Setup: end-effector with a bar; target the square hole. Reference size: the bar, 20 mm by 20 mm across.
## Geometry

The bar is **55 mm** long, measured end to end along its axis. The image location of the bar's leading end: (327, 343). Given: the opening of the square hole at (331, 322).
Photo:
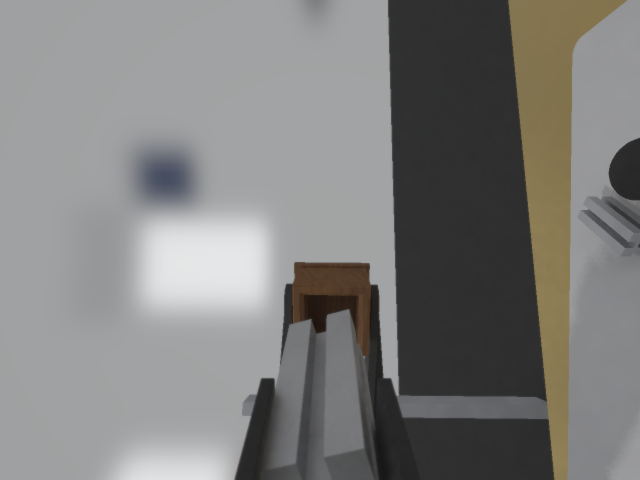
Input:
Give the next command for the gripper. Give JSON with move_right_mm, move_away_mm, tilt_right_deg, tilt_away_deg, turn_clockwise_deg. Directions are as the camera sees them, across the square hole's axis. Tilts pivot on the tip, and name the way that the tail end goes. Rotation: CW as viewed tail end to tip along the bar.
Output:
{"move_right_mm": 1.1, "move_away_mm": 2.7, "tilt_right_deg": 0, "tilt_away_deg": -1, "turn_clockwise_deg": 17}

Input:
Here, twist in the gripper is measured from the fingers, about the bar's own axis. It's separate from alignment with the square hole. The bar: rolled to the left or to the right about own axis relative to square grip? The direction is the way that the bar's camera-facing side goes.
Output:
left
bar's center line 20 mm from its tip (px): (327, 382)
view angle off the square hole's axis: 27 deg
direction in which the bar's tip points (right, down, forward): [0.02, -0.27, 0.96]
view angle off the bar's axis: 31 deg
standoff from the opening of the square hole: 20.4 mm
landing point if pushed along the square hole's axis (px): (328, 315)
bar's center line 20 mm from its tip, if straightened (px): (326, 381)
